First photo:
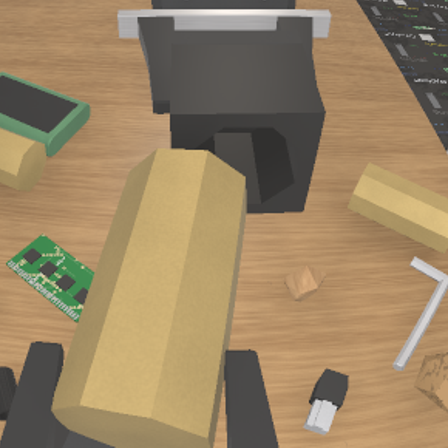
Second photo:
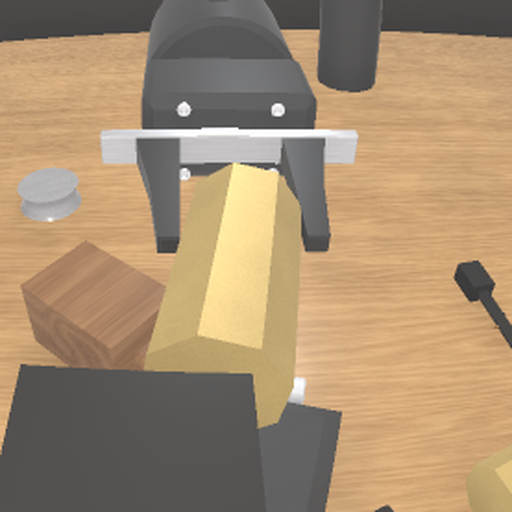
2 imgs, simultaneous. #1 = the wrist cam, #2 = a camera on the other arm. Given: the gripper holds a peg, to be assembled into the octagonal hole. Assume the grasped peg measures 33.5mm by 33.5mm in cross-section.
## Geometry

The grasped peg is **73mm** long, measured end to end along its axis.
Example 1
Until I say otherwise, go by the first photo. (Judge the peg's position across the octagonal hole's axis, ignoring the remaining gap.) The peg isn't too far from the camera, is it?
No, it isn't.
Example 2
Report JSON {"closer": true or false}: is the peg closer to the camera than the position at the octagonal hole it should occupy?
{"closer": true}
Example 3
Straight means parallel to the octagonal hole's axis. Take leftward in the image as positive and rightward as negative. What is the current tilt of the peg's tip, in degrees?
-10°
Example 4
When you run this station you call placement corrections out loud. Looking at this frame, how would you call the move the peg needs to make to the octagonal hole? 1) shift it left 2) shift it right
2
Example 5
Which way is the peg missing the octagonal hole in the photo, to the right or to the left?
It's missing it to the left.
